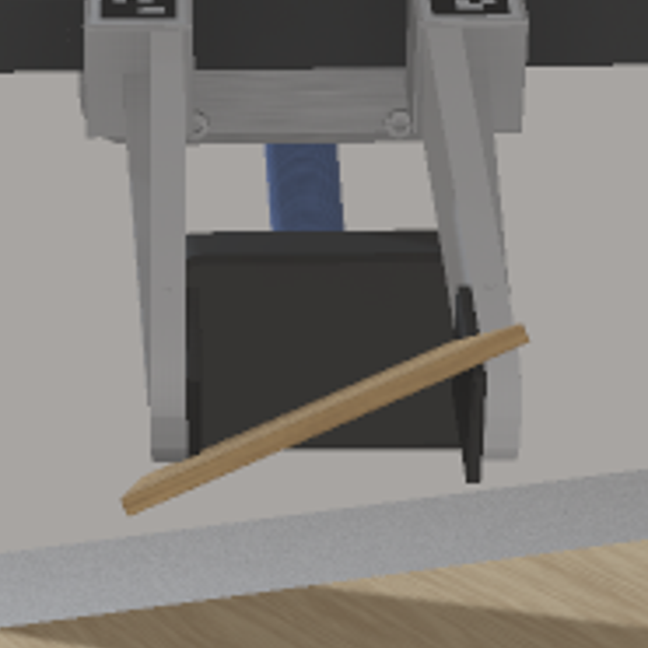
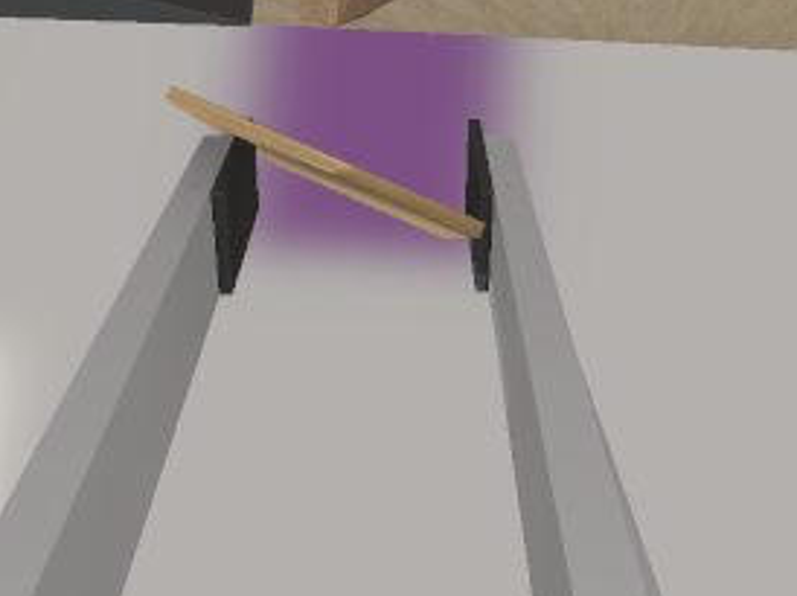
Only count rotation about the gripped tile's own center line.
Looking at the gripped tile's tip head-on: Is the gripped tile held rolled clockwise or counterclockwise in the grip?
Counterclockwise

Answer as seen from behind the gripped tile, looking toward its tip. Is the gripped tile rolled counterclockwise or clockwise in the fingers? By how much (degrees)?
Clockwise, 23.4°

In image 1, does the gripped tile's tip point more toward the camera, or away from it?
Toward
